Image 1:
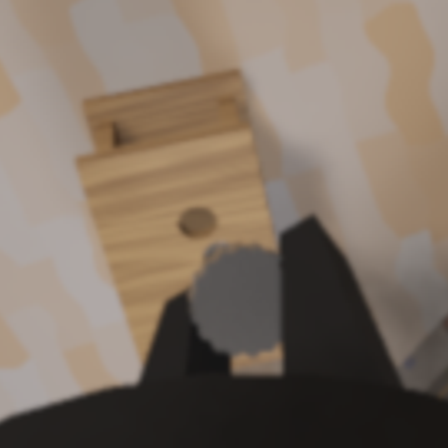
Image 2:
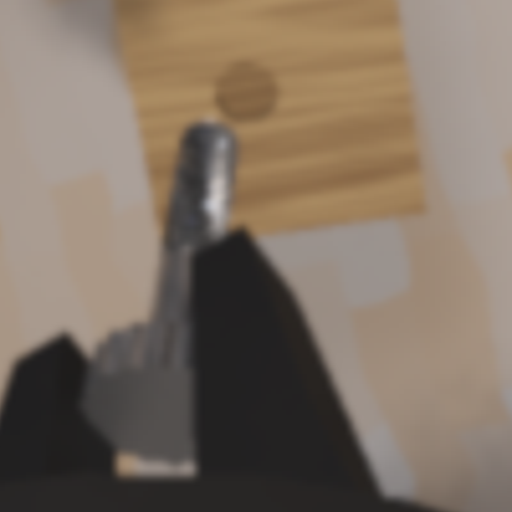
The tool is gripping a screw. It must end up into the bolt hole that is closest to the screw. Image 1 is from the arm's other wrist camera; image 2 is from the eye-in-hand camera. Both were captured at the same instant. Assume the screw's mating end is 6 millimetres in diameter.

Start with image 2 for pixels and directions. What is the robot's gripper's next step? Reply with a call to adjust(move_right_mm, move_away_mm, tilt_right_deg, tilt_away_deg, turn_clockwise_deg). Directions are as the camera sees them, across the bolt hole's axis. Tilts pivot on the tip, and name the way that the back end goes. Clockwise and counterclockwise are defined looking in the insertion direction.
adjust(2.9, -1.8, 0, -27, 0)
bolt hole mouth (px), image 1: (197, 223)
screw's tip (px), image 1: (220, 259)
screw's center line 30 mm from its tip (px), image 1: (244, 297)
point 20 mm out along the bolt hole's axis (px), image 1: (203, 296)
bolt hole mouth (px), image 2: (246, 92)
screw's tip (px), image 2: (210, 140)
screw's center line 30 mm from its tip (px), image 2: (170, 385)
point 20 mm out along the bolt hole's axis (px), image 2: (239, 149)
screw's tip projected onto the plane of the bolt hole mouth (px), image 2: (216, 105)
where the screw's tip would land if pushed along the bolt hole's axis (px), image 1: (216, 215)
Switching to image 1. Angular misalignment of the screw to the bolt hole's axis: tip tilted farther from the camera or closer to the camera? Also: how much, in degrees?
farther, 26.9°
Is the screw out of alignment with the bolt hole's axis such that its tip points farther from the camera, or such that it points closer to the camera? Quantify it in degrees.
farther, 26.9°
